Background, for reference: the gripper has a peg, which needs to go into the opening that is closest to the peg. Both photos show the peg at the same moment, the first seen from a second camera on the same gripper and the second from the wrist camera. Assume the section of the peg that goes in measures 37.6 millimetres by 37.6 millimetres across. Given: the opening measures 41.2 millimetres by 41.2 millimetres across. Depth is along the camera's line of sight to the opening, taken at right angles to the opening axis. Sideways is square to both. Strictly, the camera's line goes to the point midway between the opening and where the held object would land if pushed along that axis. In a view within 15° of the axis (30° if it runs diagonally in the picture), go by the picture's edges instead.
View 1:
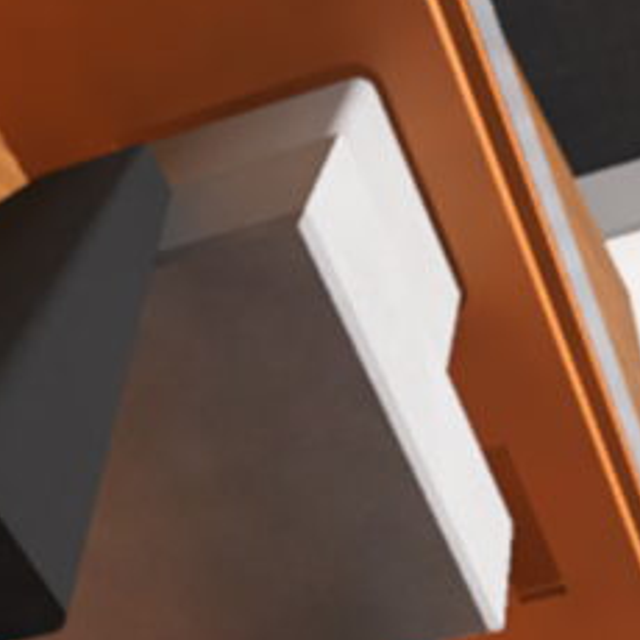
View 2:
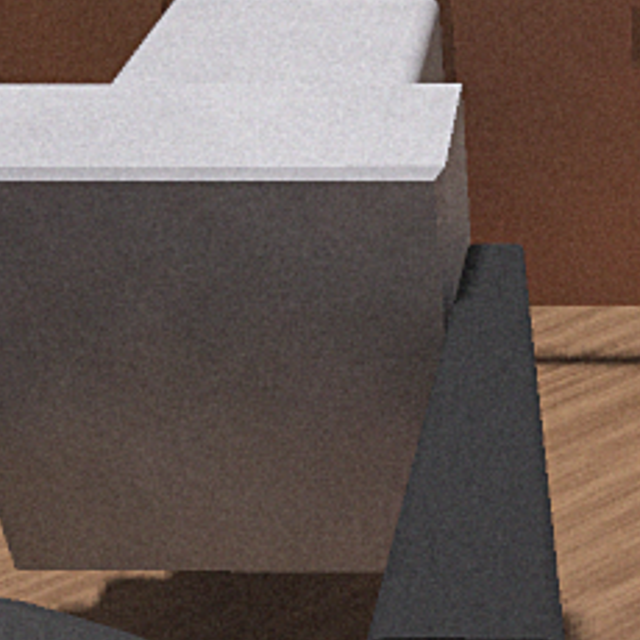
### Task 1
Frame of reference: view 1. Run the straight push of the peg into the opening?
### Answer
Yes. It's lined up and straight, so slide it straight in.
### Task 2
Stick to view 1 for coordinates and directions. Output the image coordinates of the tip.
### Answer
(297, 231)
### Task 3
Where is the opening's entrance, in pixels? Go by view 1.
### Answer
(295, 227)
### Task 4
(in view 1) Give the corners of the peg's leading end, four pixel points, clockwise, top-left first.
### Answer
(121, 152), (367, 73), (463, 305), (236, 368)
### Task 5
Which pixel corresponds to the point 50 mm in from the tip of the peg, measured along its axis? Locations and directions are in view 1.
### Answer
(209, 426)
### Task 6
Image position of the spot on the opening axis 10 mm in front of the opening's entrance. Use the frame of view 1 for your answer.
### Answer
(281, 257)
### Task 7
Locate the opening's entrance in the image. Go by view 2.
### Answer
(319, 115)
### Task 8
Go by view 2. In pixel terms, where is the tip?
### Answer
(318, 115)
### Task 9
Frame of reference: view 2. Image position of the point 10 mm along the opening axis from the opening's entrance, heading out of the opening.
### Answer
(306, 146)
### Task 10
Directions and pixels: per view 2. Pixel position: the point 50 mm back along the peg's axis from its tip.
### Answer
(237, 313)
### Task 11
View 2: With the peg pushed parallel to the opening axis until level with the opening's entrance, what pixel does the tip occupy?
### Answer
(319, 111)
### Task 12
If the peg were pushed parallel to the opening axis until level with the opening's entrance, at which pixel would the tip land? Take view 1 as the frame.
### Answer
(299, 226)
